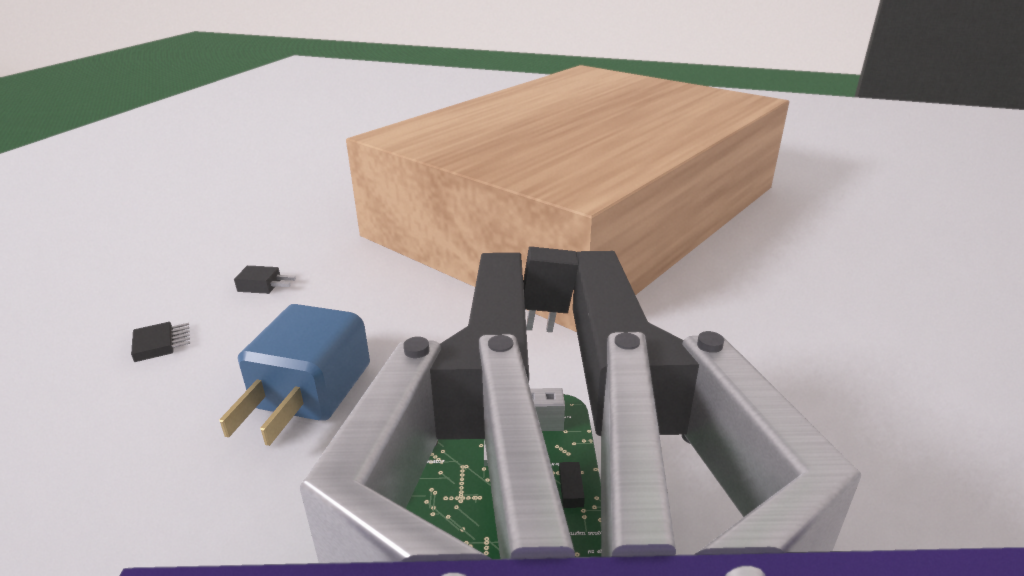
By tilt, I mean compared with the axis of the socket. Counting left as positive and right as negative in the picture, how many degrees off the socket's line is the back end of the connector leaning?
-8°
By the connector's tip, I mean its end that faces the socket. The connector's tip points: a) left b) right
a
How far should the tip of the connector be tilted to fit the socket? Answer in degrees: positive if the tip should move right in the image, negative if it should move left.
+8°
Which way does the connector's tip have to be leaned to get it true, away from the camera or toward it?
Toward
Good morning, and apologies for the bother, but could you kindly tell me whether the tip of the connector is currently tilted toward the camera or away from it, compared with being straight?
Away
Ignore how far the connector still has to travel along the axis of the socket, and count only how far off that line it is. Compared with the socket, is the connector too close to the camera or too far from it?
Too far
